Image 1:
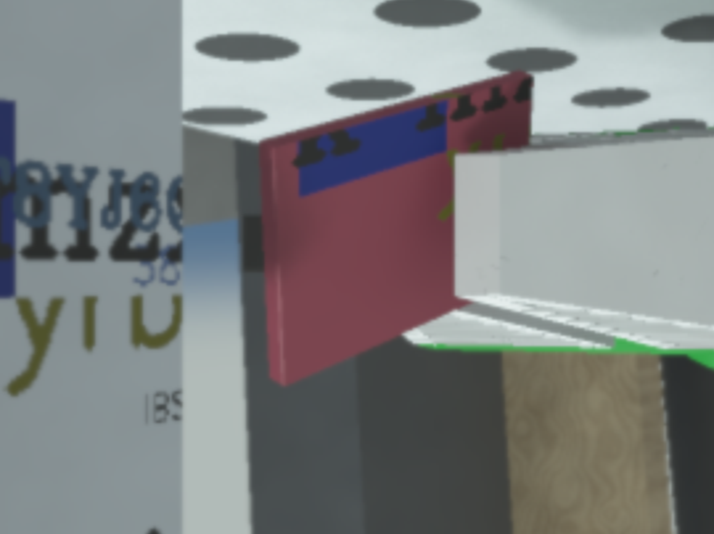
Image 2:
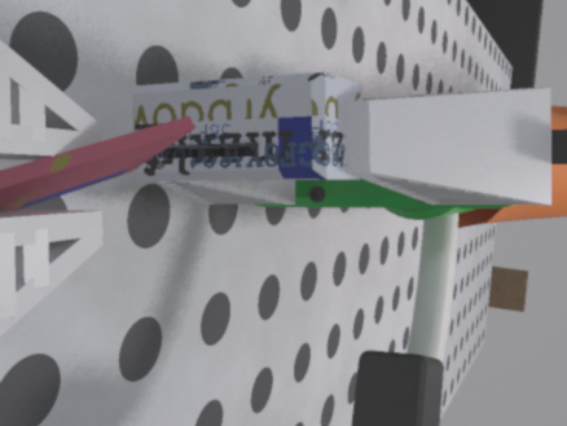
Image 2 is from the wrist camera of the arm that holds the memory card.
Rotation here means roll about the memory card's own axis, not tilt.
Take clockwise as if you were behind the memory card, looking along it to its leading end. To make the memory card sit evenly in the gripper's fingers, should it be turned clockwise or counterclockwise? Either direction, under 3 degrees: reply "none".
Clockwise
